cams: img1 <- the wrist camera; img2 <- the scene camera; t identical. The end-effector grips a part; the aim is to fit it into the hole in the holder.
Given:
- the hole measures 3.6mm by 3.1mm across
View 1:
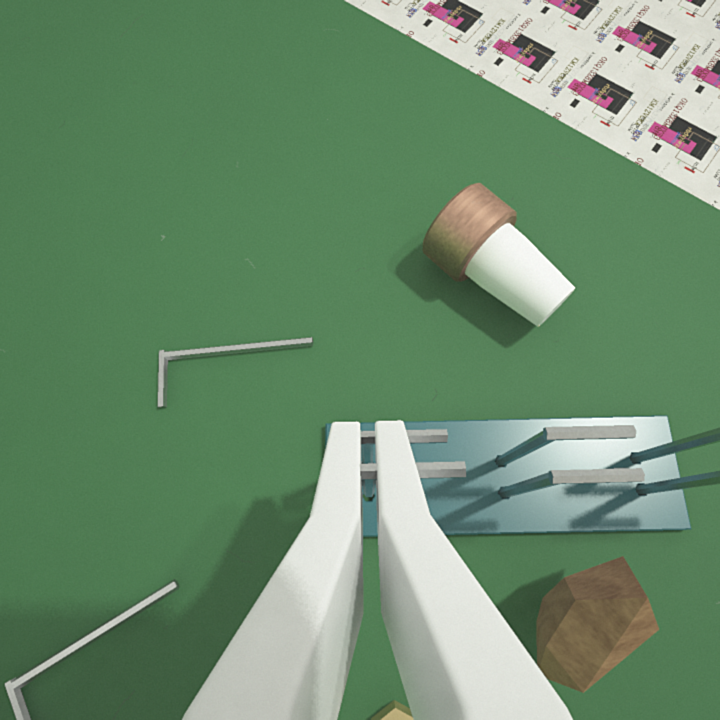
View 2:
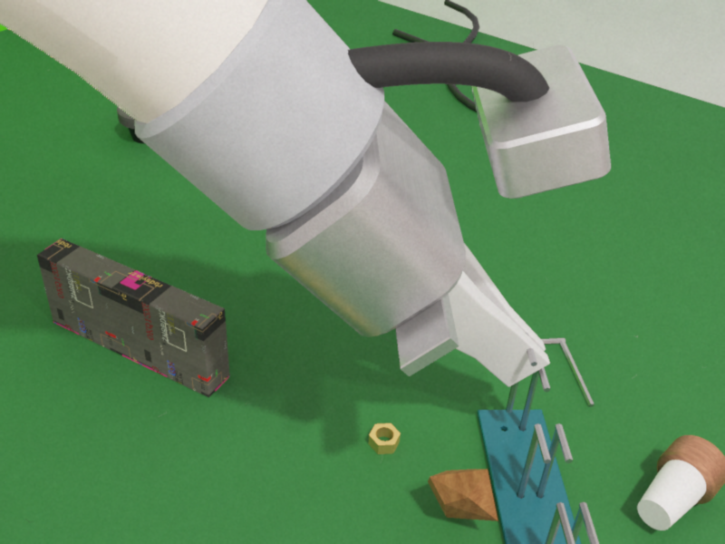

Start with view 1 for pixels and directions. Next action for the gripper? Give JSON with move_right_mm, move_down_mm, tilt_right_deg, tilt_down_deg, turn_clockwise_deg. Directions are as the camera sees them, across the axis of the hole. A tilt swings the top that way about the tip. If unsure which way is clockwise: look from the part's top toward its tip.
{"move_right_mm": -0.2, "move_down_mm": 0.2, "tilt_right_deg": 0, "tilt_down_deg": 0, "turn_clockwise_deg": 0}
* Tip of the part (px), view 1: [368, 492]
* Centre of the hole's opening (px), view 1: [368, 495]
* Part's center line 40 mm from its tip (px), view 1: [368, 476]
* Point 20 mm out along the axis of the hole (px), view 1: [368, 490]
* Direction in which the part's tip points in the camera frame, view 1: [0.02, 0.32, 0.95]
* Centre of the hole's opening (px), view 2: [504, 428]
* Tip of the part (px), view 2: [508, 411]
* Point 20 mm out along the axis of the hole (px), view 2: [510, 399]
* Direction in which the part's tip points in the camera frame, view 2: [-0.05, 0.78, 0.62]
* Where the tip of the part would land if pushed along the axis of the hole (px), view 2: [504, 428]
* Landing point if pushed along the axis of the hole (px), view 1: [369, 495]
